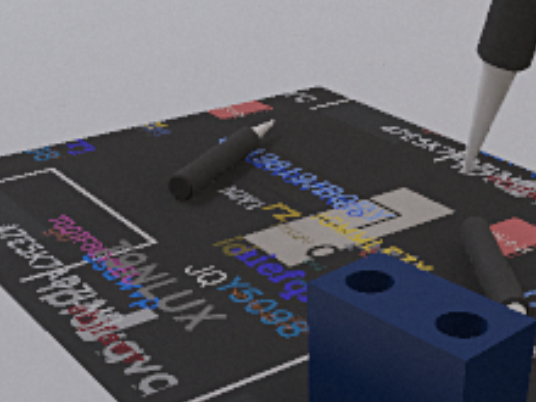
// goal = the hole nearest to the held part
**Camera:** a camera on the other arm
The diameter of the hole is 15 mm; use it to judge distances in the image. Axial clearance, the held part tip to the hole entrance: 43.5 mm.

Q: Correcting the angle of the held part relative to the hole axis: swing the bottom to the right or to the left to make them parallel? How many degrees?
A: 13° right

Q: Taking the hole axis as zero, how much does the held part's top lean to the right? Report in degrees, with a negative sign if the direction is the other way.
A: 13

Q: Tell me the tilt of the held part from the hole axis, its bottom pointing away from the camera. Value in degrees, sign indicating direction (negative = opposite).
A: 2

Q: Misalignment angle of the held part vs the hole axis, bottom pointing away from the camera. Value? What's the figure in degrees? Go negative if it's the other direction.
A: 2

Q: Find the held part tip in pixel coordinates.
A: [465, 172]

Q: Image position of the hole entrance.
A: [461, 324]

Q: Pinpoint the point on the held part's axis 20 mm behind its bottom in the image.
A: [489, 98]

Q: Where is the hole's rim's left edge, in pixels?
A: [434, 322]

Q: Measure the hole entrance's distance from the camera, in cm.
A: 27.6 cm

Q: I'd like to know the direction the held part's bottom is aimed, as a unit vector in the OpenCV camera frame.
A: [-0.22, 0.78, 0.58]

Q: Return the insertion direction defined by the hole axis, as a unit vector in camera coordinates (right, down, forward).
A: [0.00, 0.84, 0.54]

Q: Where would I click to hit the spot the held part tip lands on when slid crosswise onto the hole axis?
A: [474, 176]

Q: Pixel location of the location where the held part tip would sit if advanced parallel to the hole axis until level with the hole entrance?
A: [453, 319]

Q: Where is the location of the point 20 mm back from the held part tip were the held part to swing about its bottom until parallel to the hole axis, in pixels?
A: [471, 95]
